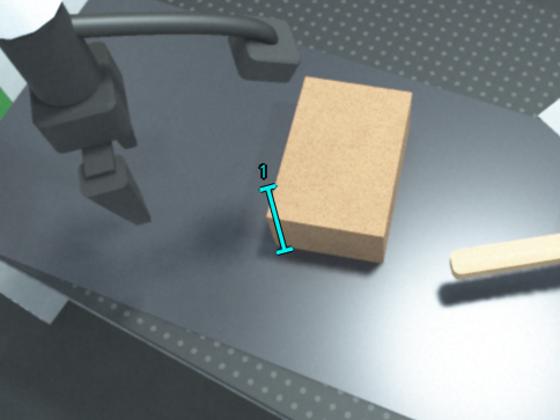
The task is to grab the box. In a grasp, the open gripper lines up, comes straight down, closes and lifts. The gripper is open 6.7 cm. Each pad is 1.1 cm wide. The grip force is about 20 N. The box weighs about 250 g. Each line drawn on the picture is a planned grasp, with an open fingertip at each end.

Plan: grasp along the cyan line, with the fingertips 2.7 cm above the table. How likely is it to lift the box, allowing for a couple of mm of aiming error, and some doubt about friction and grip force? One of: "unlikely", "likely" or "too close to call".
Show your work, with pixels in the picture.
Open fingertips: (267, 187) and (284, 250)
Way in: clear.
The fingers overlap it by 3.7 cm from their tips.
They meet a corner or a slope.
That's too steep for friction to hold.
Answer: unlikely
